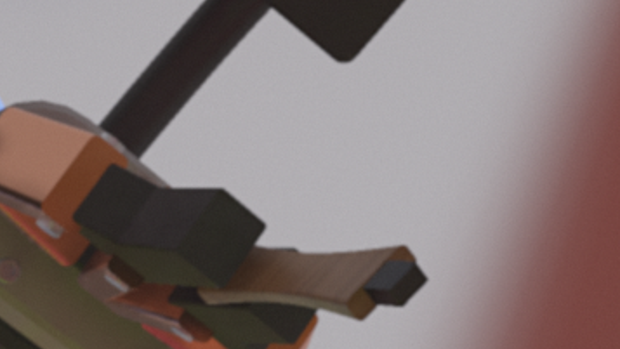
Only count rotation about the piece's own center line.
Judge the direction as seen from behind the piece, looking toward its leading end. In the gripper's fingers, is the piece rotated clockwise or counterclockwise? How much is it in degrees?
counterclockwise, 11 degrees
